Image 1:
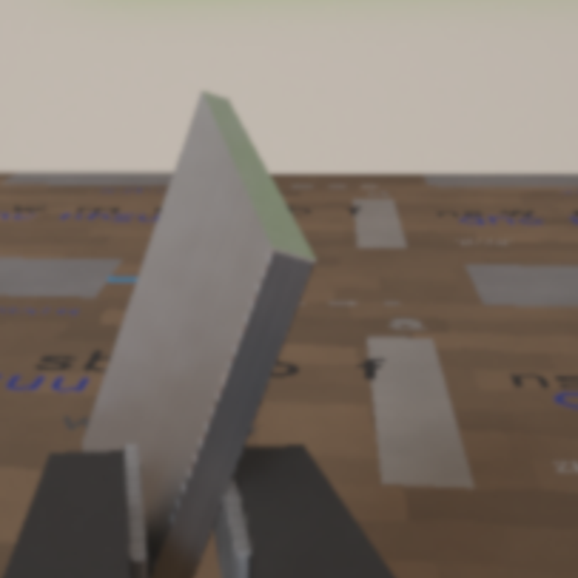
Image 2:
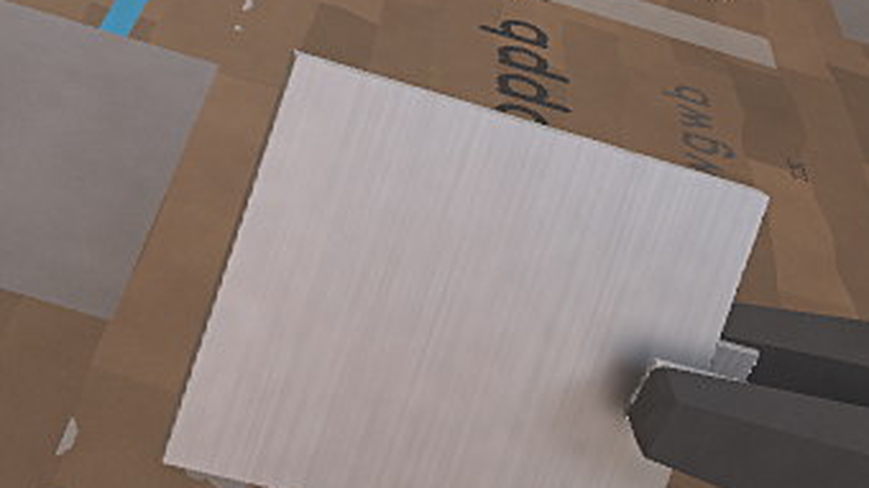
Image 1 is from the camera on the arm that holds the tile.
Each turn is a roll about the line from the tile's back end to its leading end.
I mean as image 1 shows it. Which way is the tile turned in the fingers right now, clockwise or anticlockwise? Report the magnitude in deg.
19 deg clockwise
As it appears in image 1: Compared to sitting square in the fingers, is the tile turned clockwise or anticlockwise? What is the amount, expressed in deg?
19 deg clockwise
